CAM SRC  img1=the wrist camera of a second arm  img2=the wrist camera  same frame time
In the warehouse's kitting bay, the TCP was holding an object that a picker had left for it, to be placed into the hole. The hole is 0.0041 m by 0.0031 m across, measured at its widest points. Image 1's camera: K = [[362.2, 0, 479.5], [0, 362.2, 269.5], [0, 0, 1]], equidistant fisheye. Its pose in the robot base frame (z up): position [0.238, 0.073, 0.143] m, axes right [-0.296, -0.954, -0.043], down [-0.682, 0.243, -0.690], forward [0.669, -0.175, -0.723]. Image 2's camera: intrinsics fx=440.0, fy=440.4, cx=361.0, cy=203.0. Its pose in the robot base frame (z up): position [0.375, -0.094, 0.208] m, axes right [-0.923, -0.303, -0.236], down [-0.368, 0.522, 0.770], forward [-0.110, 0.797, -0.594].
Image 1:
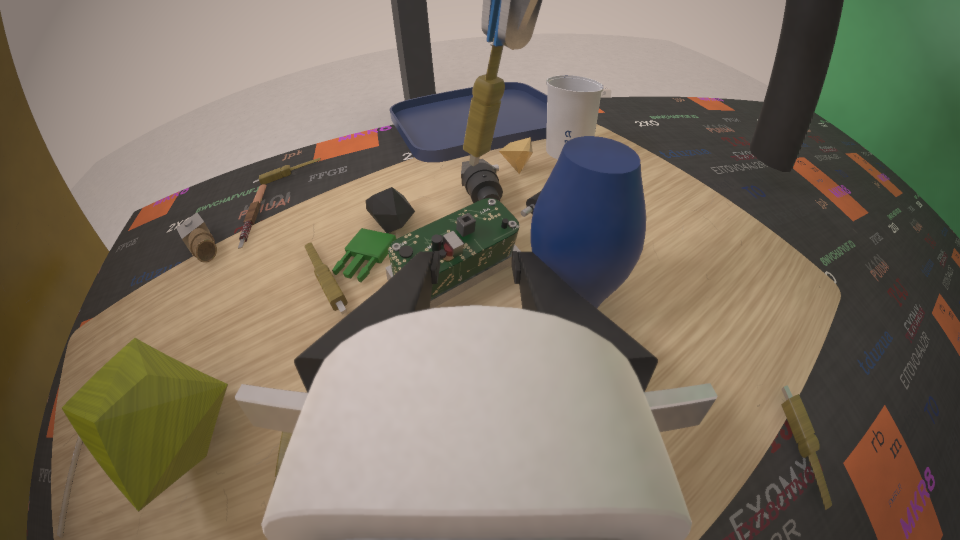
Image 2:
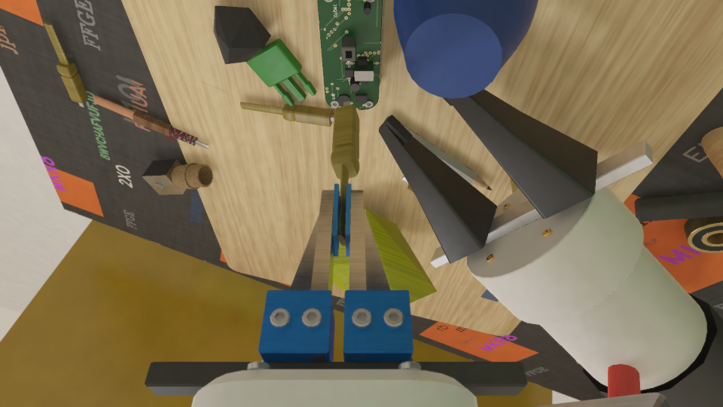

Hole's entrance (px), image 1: x=466, y=219
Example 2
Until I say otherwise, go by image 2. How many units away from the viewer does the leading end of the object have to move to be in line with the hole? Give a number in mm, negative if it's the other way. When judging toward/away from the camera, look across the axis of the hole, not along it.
1
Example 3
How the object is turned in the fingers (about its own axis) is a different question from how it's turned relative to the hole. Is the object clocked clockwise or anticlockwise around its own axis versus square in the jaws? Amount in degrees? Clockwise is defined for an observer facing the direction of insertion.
Unclear from this view: probably between 6° anticlockwise and 43° anticlockwise. I'd look again from closer, or from another side.
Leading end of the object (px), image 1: x=473, y=163
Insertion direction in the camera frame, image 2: [0.00, -0.79, 0.61]
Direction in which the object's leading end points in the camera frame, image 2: [0.00, -0.74, 0.68]
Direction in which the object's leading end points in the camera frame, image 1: [-0.16, 0.57, 0.80]
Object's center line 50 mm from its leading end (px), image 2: x=344, y=186
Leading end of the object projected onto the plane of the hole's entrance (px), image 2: x=349, y=53
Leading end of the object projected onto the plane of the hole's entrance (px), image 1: x=467, y=218
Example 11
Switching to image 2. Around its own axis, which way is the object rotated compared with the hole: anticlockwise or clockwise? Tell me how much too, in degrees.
Can't tell exactly from this view: somewhere between 0° and 37° anticlockwise. A closer look or another angle would help.
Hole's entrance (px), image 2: x=348, y=54
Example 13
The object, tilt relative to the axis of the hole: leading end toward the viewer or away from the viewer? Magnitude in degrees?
Away, 5°
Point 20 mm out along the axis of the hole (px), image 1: x=469, y=192
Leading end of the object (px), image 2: x=347, y=104
